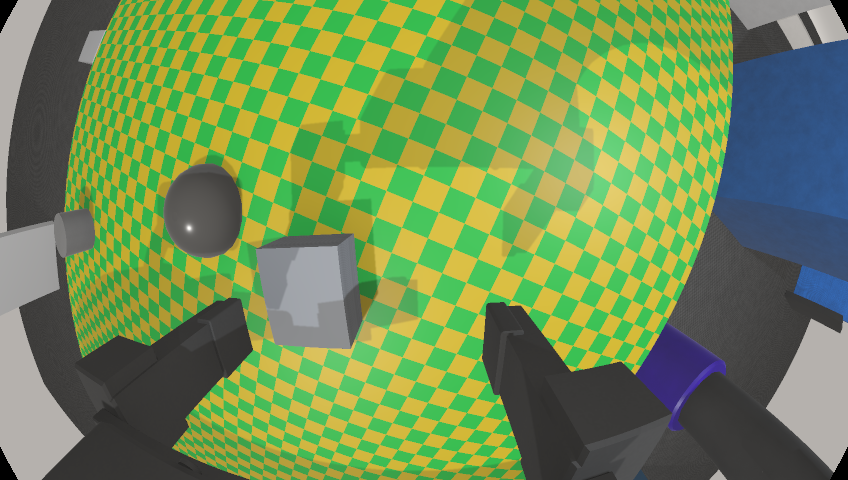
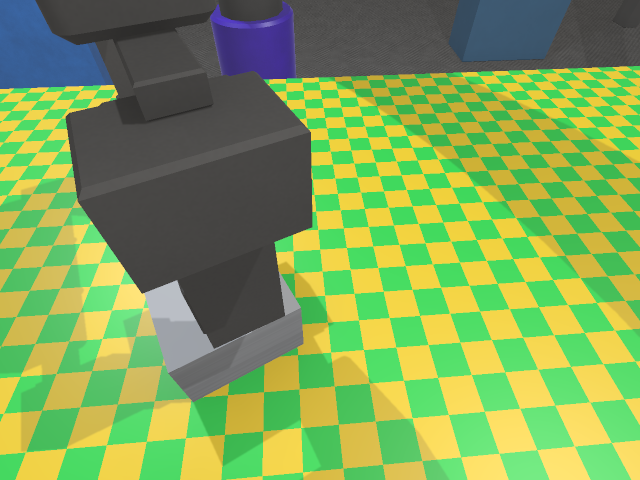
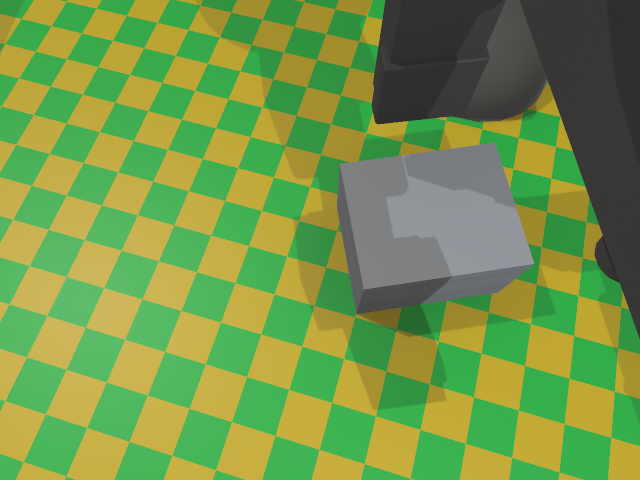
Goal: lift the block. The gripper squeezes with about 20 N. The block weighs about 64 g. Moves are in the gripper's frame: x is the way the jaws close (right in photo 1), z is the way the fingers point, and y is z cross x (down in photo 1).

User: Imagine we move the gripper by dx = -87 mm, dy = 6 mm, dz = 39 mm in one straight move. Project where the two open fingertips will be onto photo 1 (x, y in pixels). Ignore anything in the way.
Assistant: [179, 293] and [305, 304]

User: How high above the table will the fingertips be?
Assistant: 15 mm

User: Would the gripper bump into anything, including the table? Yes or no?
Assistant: Yes

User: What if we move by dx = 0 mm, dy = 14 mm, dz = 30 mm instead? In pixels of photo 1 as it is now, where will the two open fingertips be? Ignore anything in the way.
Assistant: [280, 325] and [470, 329]

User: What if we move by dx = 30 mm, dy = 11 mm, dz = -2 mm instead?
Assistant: [311, 356] and [552, 351]

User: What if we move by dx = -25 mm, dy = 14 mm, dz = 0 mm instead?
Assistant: [214, 345] and [421, 363]
